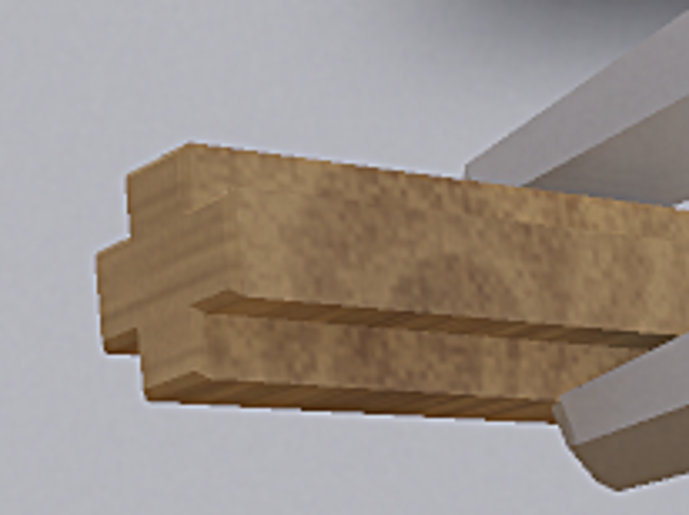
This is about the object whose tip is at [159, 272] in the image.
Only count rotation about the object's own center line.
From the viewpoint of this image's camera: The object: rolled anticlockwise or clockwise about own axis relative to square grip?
Clockwise
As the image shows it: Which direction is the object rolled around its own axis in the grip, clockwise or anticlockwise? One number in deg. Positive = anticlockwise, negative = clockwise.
-19
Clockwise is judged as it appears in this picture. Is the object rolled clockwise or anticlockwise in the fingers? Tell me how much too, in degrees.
Clockwise, 19 degrees
